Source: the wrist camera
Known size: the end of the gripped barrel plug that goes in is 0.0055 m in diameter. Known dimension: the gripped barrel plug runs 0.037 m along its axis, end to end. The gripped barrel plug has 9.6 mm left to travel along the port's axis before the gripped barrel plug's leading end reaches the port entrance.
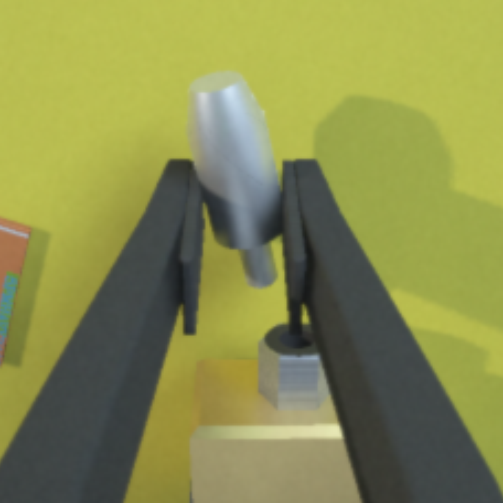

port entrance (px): [297, 339]
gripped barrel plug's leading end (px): [262, 281]
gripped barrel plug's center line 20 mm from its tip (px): [238, 180]
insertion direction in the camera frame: [0.00, 0.94, 0.34]
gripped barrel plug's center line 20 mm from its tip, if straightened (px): [264, 170]
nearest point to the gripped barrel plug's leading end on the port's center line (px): [299, 290]
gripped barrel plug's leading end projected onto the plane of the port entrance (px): [262, 329]
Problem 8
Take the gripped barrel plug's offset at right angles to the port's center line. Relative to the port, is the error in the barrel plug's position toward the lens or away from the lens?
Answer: Away from the lens
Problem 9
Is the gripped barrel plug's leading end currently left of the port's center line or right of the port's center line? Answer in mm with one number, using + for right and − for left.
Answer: -6
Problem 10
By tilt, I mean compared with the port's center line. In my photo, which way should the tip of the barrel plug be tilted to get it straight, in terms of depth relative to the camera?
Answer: Toward the camera
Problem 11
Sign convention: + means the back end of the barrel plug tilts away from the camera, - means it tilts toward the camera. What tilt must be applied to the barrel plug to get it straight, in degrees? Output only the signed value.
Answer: +9
